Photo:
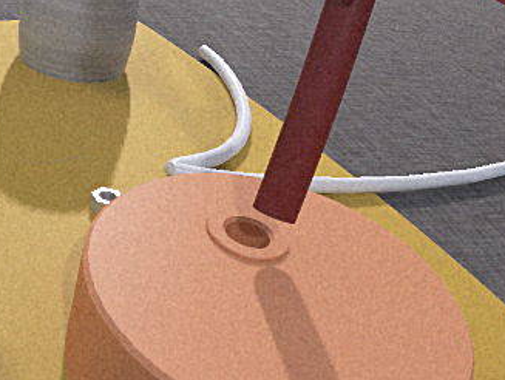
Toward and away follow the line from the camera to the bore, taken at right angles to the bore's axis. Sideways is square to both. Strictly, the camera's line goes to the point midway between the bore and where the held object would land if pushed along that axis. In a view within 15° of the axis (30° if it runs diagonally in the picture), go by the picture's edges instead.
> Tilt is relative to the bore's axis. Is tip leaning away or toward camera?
toward
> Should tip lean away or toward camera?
away
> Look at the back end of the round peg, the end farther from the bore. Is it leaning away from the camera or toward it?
Away
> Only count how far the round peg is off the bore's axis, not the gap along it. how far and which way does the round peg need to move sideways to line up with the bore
4.8 mm left
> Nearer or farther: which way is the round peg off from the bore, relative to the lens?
Nearer
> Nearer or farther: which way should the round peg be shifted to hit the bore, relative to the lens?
Farther
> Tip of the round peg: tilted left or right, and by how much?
Left by 3°
